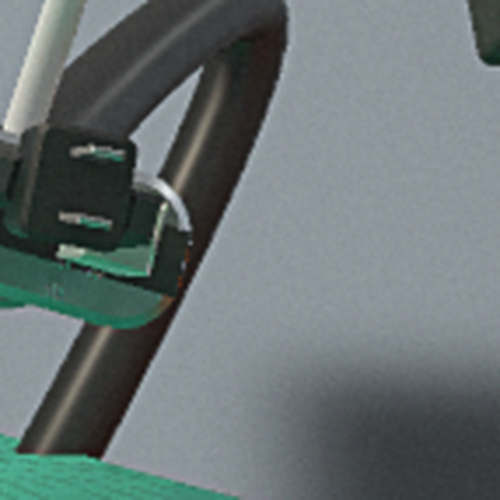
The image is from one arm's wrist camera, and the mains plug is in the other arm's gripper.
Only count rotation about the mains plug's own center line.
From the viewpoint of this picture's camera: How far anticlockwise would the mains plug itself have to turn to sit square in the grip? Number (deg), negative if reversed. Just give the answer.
-5
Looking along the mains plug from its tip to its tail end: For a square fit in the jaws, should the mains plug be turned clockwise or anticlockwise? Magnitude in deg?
clockwise, 5 degrees
